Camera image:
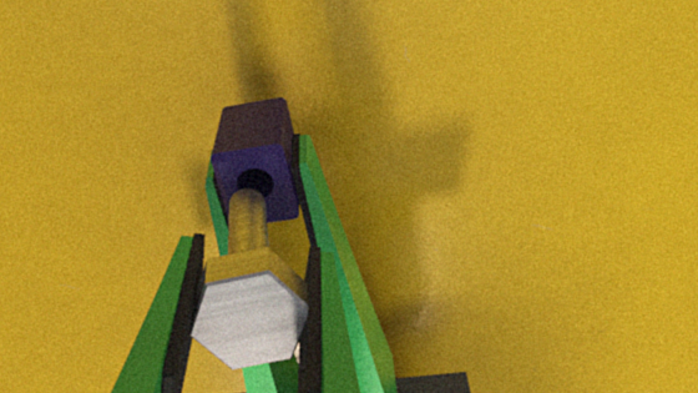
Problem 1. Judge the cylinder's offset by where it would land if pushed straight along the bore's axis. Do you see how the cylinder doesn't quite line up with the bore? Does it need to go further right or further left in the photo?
It needs to go further right.

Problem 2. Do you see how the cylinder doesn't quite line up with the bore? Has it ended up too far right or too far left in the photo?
It's ended up too far left.

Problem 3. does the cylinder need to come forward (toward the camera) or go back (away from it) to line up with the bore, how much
forward, 2 mm

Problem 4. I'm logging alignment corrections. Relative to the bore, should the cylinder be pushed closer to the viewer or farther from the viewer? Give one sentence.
It should be pushed closer to the viewer.

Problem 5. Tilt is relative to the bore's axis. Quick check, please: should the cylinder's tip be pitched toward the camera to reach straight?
Yes

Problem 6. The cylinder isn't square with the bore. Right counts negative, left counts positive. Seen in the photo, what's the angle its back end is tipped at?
-4°

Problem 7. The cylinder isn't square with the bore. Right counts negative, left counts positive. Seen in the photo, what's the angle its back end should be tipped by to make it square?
4°

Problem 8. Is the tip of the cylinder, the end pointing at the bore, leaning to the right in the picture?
No
